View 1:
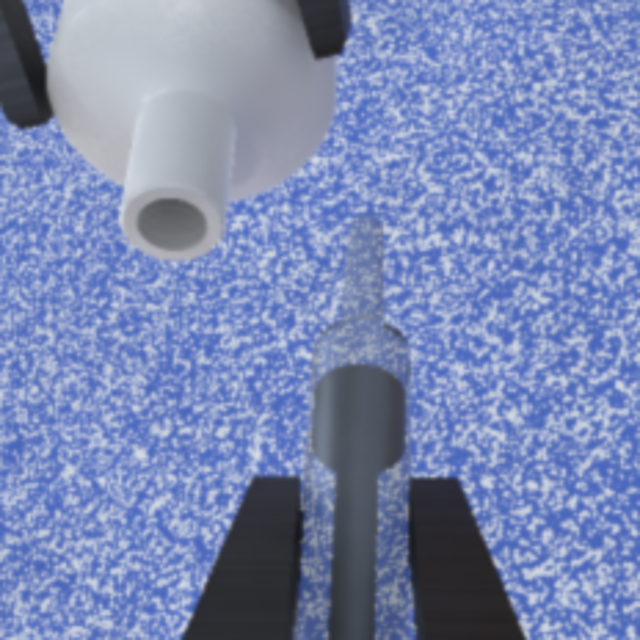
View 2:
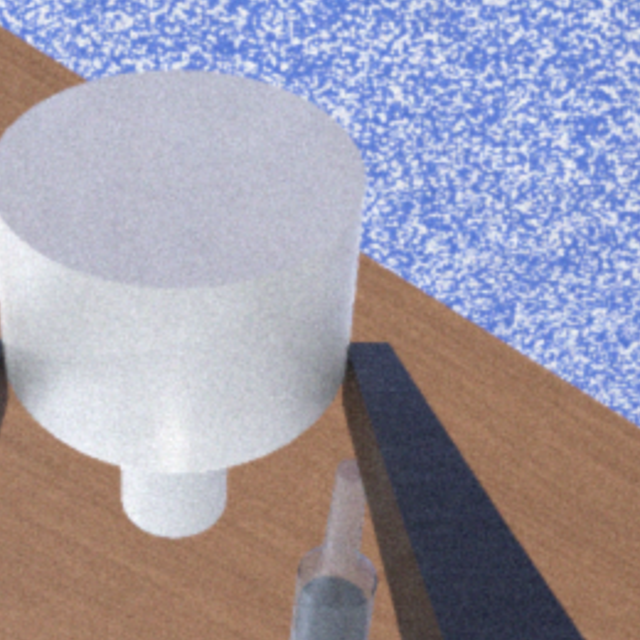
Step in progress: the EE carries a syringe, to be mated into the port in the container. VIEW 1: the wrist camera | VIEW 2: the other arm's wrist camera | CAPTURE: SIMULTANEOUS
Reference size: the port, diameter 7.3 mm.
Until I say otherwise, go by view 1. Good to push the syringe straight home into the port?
Not yet. Shift the syringe 19.9 mm to the left and 2.6 mm away from the viewer. Then guide it straight in.
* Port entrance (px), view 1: (172, 225)
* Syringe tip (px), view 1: (366, 227)
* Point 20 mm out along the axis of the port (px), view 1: (151, 367)
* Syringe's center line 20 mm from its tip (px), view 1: (361, 371)
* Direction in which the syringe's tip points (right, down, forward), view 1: [0.03, -0.67, 0.74]
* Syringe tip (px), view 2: (352, 470)
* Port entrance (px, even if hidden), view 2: (173, 498)
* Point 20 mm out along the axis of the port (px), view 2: (173, 617)
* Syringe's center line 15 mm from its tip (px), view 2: (339, 560)
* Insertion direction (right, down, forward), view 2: [-0.01, -0.83, -0.56]
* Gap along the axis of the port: 0.9 mm
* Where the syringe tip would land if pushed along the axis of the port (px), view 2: (353, 464)
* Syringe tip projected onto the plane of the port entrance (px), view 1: (366, 221)
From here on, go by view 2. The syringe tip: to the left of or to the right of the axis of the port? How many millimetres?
18.8 mm right
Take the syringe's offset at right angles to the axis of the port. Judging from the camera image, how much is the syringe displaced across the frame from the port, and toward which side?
18.8 mm toward the right
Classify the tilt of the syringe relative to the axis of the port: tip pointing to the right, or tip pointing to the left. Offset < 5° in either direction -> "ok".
ok
